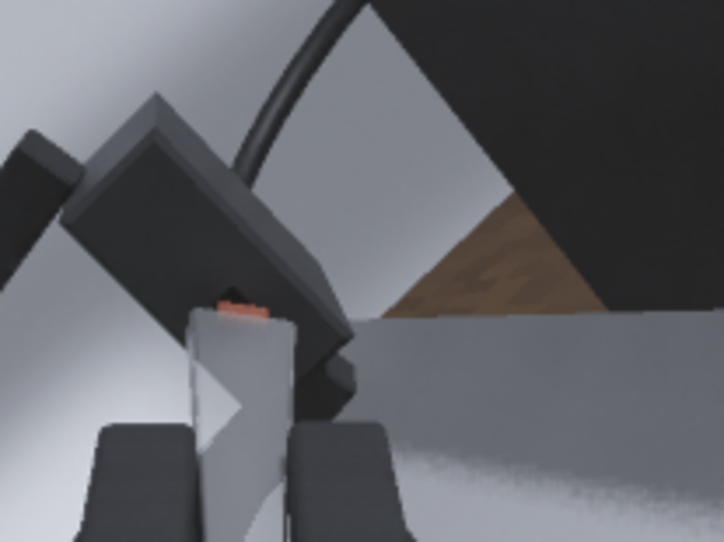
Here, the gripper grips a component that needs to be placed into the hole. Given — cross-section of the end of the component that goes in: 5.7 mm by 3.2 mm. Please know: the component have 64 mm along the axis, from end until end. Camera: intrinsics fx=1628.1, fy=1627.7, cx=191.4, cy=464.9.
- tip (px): (240, 317)
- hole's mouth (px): (239, 314)
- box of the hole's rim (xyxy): [212, 286, 267, 341]
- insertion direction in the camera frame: [-0.02, -0.30, 0.95]
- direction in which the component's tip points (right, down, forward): [0.02, -0.42, 0.91]
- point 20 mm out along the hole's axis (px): (248, 354)
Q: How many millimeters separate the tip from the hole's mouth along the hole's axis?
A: Hard to tell from nearly end-on: about 0 to 18 mm. A look from the side would settle it.
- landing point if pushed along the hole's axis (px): (240, 313)
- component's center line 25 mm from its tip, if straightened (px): (251, 369)
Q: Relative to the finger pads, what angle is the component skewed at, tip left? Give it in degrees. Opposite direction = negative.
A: 0
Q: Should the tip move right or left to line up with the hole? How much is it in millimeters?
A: 0 mm
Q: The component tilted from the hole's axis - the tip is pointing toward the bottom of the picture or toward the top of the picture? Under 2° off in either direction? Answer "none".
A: up
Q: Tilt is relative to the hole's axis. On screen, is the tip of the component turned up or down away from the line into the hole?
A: up
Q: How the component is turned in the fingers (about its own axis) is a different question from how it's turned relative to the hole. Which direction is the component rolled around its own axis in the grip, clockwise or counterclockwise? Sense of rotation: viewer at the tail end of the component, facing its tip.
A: clockwise
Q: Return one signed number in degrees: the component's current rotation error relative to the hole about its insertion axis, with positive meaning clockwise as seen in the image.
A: -38
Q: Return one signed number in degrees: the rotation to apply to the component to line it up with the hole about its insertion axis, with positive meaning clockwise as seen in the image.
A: 38
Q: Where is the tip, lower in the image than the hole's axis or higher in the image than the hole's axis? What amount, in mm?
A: 0 mm
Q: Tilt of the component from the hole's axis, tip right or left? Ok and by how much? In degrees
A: 2° right
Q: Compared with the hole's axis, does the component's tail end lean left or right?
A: left
